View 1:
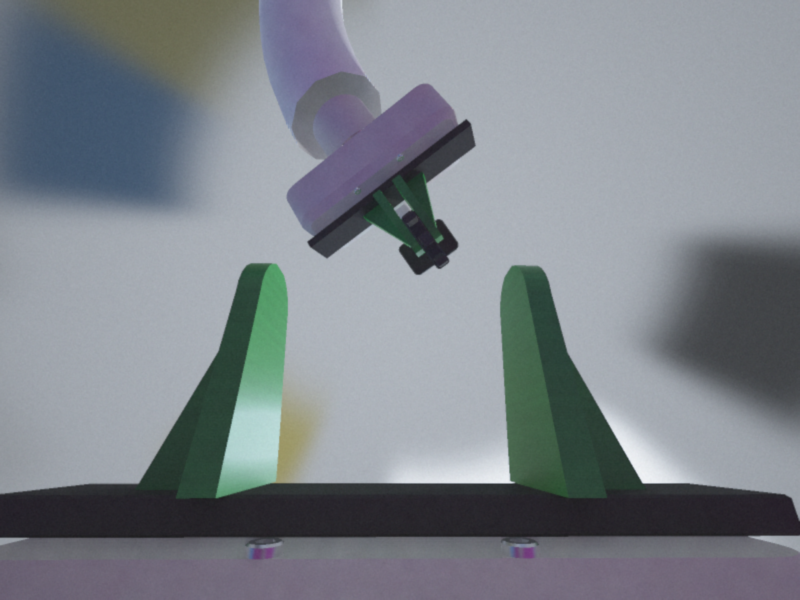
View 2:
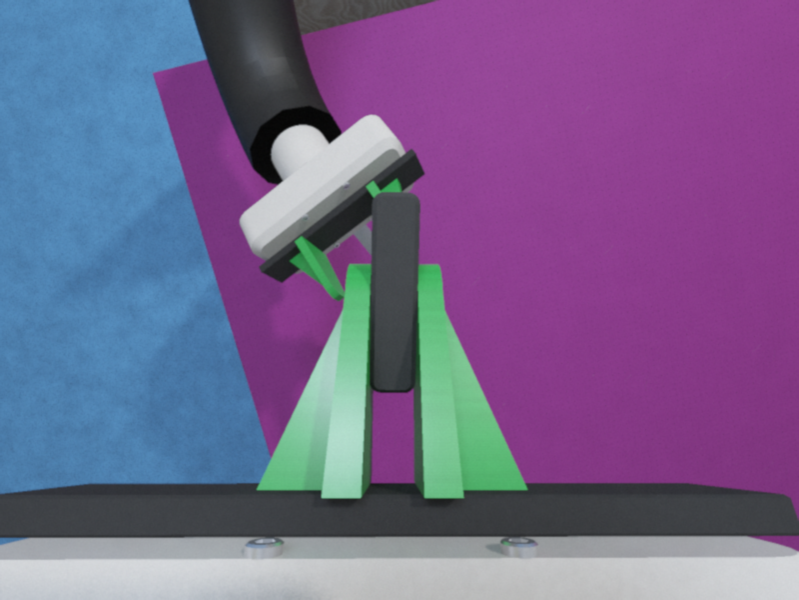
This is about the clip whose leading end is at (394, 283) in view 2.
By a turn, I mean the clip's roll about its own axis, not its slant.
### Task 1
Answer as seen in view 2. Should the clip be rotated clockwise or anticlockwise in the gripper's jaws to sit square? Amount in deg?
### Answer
1° anticlockwise

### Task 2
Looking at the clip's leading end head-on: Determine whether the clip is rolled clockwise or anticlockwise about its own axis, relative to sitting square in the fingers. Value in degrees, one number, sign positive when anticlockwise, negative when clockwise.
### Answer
1

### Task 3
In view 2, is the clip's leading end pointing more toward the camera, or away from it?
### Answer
away
